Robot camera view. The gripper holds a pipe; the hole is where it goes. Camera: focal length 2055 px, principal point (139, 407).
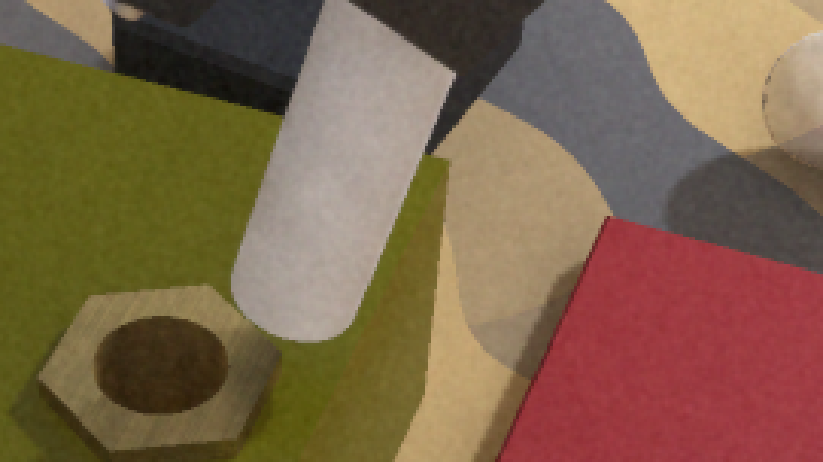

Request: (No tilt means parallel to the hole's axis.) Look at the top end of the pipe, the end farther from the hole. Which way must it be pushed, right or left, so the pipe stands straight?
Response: Left
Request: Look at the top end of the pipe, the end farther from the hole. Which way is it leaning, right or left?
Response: Right
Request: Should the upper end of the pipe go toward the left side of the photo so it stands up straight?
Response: Yes
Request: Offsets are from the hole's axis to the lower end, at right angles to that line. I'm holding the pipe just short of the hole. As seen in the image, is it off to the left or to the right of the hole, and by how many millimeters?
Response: To the right, 12.4 mm
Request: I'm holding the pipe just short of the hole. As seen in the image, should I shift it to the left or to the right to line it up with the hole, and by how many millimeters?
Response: To the left, 12.4 mm
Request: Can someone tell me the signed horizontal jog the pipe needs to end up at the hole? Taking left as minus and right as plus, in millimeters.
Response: -12.4 mm
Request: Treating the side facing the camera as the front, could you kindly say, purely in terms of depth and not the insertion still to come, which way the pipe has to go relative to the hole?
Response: Toward the front
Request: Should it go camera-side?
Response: Yes.
